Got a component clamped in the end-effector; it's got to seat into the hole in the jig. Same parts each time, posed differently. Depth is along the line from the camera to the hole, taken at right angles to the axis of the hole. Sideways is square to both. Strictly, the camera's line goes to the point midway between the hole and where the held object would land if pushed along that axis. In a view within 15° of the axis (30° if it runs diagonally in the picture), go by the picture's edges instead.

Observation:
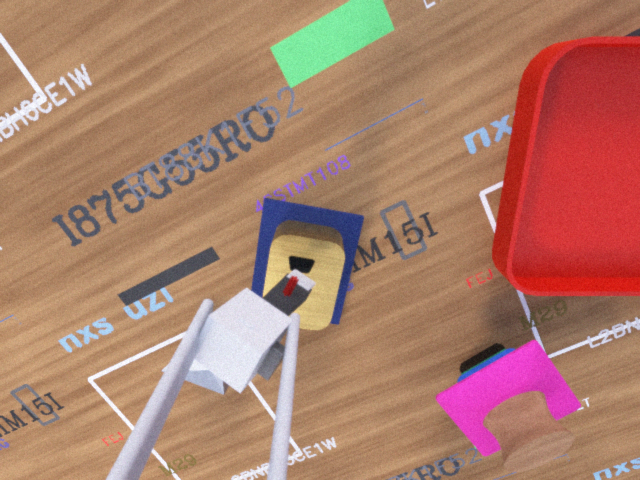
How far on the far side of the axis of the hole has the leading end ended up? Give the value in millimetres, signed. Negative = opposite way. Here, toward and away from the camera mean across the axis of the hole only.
2.4
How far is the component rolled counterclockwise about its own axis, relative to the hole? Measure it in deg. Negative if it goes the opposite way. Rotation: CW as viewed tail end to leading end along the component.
-17
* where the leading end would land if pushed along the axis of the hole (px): [303, 269]

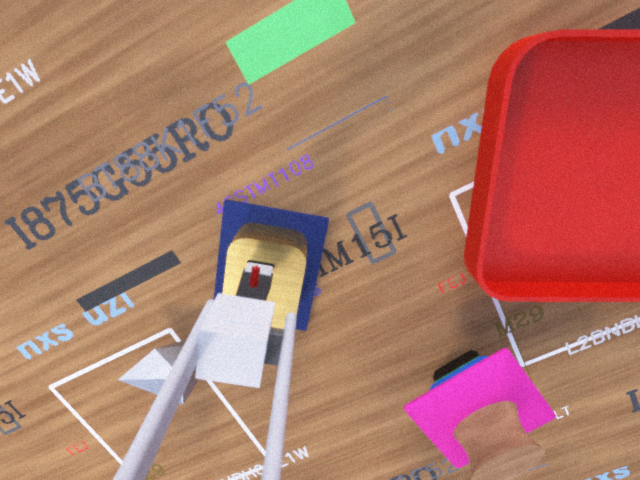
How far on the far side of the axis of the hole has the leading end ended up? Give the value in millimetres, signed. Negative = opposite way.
0.0
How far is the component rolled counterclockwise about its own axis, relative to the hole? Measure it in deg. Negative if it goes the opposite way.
0
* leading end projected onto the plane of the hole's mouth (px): [260, 269]

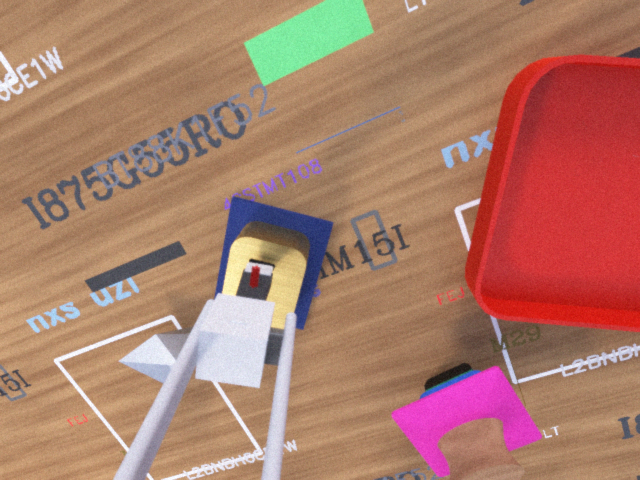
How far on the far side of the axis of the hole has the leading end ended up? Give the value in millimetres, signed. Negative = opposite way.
-1.5
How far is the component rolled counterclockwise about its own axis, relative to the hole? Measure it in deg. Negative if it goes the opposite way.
4
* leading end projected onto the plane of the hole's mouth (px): [261, 265]

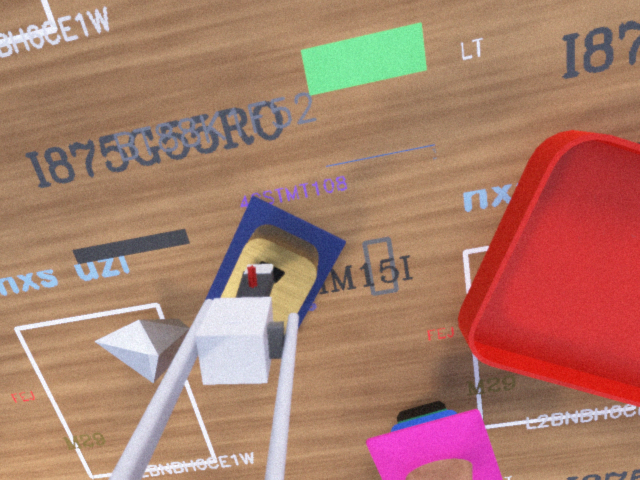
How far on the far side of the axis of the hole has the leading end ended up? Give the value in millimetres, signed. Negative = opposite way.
-0.3
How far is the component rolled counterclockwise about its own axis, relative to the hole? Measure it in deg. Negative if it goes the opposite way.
28
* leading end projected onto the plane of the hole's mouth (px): [261, 269]

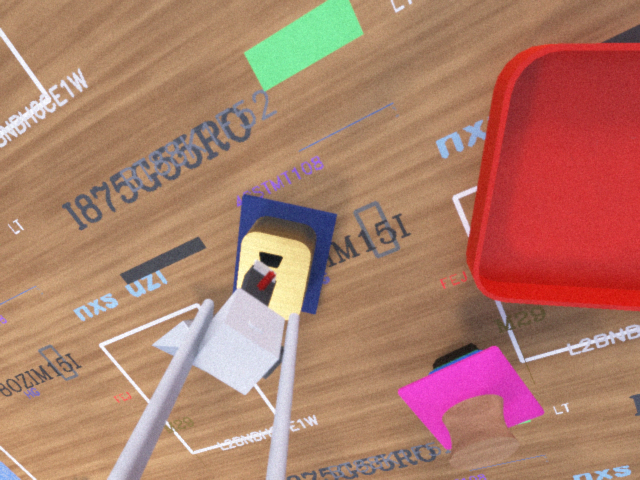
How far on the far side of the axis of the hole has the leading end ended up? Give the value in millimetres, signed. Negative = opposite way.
-6.4
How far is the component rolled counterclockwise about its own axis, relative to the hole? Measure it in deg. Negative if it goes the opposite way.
-28
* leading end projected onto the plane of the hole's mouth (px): [273, 249]

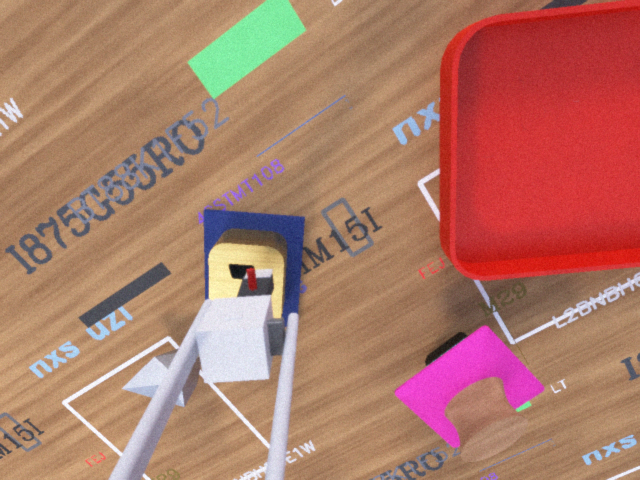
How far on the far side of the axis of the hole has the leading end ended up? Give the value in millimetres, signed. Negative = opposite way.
-6.2
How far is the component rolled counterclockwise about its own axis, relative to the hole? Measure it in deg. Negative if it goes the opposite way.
9
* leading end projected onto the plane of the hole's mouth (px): [263, 267]
